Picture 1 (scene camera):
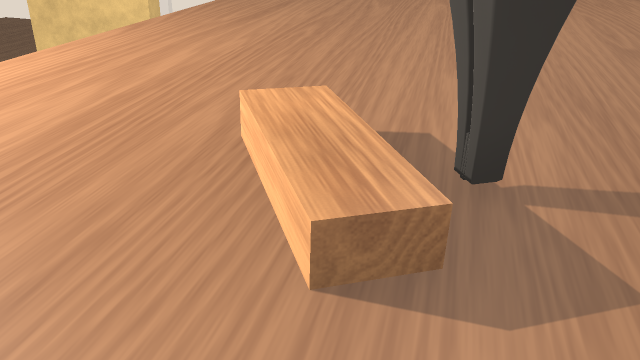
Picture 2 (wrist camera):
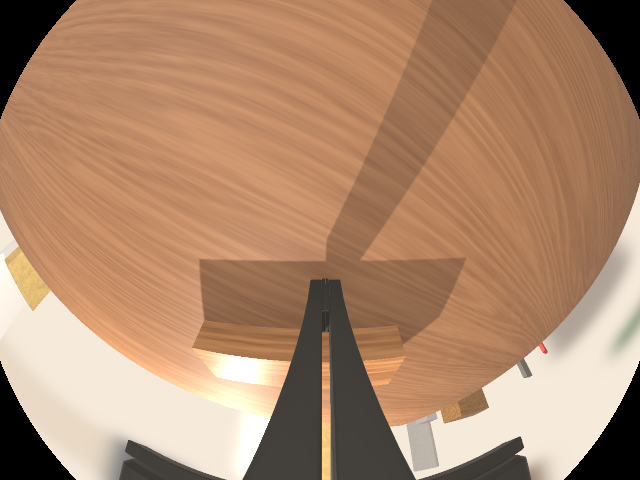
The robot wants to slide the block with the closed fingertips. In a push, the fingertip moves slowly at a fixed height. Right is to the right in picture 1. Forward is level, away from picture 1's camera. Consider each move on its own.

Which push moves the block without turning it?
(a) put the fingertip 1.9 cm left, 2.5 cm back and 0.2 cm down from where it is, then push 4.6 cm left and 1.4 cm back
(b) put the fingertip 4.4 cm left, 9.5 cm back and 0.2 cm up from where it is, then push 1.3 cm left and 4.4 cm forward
(b)

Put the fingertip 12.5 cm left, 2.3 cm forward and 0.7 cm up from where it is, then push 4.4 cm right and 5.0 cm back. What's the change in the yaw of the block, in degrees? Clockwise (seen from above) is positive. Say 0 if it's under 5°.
-8

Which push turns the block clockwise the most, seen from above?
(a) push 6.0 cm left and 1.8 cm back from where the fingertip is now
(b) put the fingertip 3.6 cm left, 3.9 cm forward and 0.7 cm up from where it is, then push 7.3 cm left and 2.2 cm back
(a)

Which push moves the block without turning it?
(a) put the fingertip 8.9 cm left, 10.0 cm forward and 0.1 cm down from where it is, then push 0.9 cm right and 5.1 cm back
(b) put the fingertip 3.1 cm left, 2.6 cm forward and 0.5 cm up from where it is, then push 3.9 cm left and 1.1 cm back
(a)

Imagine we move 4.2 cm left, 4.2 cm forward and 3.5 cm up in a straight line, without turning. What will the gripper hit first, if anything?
Nothing

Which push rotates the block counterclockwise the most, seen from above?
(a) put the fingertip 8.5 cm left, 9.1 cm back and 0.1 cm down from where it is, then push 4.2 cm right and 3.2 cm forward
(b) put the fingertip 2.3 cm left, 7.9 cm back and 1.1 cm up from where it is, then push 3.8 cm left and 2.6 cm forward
(a)
